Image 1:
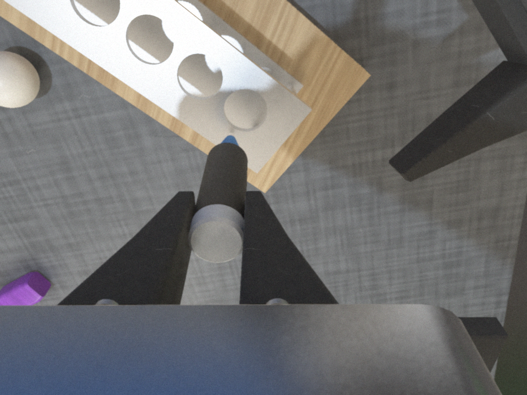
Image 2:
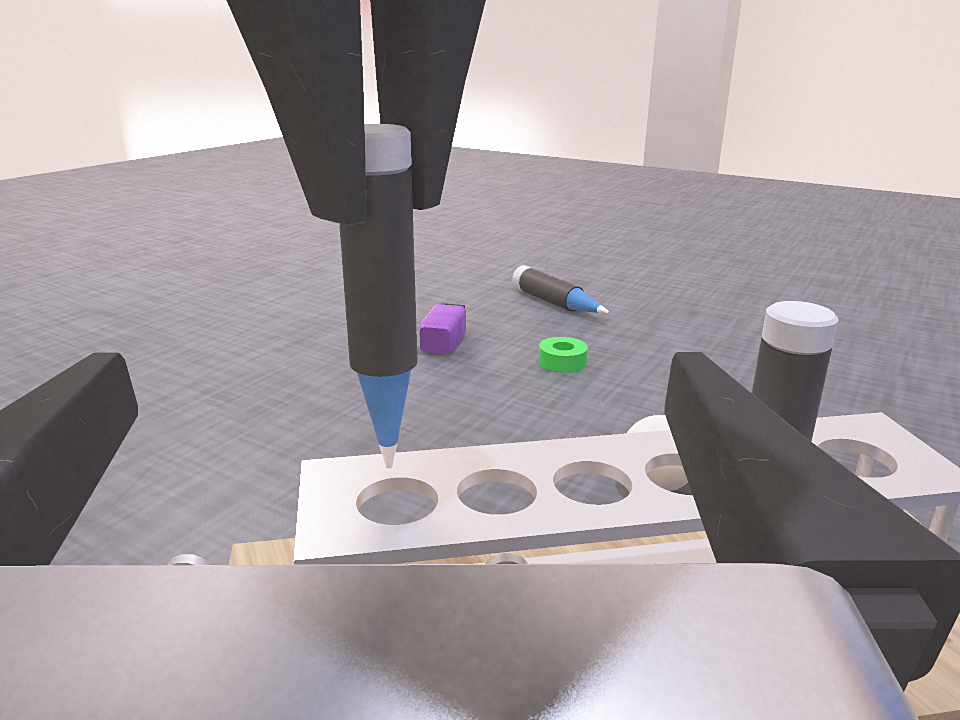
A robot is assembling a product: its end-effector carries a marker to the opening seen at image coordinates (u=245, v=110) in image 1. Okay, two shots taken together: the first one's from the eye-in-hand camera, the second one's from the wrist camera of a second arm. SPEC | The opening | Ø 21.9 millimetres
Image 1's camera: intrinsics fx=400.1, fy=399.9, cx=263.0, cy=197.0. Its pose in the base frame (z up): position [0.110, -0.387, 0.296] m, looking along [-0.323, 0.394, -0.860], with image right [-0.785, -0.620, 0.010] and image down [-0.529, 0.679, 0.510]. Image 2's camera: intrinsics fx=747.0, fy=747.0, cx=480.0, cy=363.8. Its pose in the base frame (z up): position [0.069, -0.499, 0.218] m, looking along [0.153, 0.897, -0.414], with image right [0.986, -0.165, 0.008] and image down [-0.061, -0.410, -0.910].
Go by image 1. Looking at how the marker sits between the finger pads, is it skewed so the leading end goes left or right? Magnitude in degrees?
0 deg
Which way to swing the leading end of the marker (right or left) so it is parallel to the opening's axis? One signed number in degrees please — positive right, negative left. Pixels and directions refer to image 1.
0
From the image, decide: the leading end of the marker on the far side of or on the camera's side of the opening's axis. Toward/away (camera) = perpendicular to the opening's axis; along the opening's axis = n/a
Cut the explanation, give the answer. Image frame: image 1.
far side
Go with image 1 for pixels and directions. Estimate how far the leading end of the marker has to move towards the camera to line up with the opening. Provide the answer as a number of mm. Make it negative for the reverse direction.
12.5
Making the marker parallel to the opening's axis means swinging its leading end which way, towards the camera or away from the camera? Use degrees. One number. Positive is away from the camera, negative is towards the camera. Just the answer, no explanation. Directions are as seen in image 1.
-1
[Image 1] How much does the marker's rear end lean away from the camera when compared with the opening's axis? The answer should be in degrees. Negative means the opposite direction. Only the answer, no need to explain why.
-1
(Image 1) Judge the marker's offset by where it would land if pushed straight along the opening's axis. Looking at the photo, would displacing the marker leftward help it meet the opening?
No
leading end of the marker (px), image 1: [231, 134]
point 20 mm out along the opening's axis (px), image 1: [244, 125]
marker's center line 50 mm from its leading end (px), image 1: [224, 179]
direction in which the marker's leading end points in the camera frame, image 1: [-0.02, -0.50, 0.86]
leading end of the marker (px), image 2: [389, 466]
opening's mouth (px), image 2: [397, 500]
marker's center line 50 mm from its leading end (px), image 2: [380, 299]
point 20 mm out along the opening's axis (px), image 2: [394, 434]
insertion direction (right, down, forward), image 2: [-0.01, 0.91, 0.41]
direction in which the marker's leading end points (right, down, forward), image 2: [-0.01, 0.91, 0.42]
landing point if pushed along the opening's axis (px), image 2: [389, 472]
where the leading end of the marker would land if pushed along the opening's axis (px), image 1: [231, 132]
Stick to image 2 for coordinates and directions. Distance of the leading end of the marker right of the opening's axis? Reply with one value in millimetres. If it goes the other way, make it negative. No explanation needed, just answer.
-1.8
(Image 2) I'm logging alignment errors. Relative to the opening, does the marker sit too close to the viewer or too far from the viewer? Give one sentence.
It sits too far from the viewer.
